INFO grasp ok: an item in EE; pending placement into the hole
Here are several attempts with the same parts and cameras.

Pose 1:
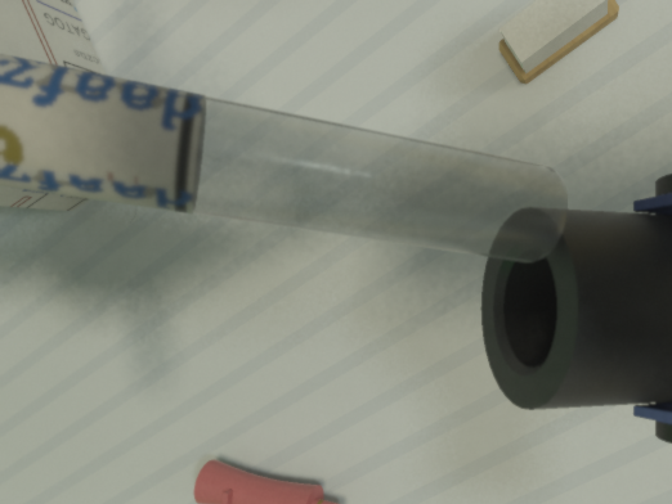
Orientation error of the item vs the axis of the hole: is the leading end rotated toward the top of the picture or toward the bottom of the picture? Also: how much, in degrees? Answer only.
6 degrees down
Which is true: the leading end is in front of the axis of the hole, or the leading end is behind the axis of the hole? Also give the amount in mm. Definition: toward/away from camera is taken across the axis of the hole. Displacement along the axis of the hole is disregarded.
7 mm in front
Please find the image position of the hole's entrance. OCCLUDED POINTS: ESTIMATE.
[522, 308]
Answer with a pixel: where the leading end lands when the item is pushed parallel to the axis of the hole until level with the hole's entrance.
[555, 216]

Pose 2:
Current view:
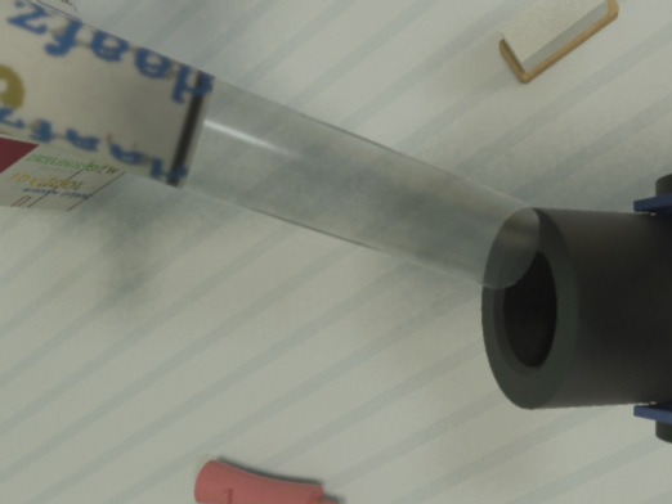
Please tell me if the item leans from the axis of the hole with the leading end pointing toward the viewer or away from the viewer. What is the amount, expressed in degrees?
7 degrees away
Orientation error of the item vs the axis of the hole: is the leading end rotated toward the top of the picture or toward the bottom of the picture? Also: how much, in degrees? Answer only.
15 degrees down
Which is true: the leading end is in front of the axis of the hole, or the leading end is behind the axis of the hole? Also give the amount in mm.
3 mm in front
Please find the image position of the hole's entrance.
[522, 308]
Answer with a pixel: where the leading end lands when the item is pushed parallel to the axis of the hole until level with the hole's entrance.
[534, 248]

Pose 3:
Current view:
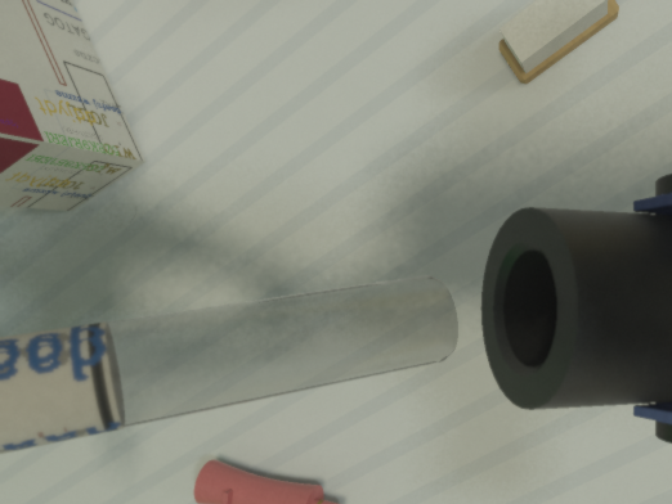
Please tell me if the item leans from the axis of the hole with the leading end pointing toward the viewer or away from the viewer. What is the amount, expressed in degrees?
4 degrees away
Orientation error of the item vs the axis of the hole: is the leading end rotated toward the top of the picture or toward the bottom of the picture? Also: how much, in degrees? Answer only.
9 degrees up
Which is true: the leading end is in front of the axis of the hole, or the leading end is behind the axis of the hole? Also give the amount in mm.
2 mm behind
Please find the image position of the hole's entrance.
[522, 308]
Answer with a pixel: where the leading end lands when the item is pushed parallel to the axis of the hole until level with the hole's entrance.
[513, 317]

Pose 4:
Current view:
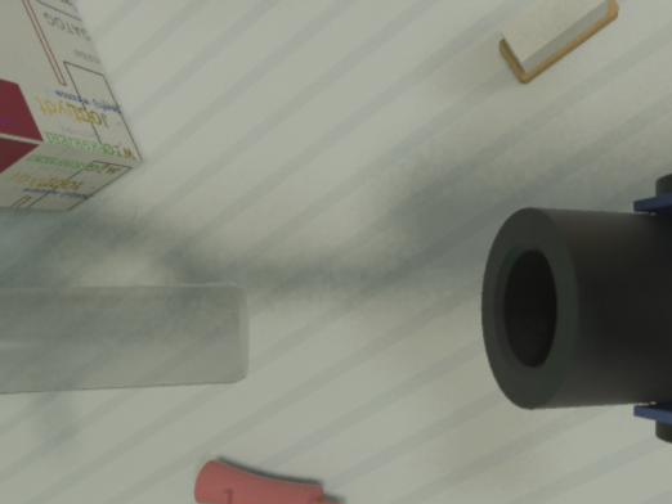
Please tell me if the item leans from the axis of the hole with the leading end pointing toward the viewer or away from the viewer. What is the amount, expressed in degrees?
8 degrees toward
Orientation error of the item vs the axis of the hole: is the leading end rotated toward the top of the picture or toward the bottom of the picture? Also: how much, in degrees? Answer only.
2 degrees up
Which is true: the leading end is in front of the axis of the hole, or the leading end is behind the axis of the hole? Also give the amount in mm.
0 mm
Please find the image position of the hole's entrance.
[522, 308]
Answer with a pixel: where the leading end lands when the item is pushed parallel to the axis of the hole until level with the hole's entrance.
[521, 329]
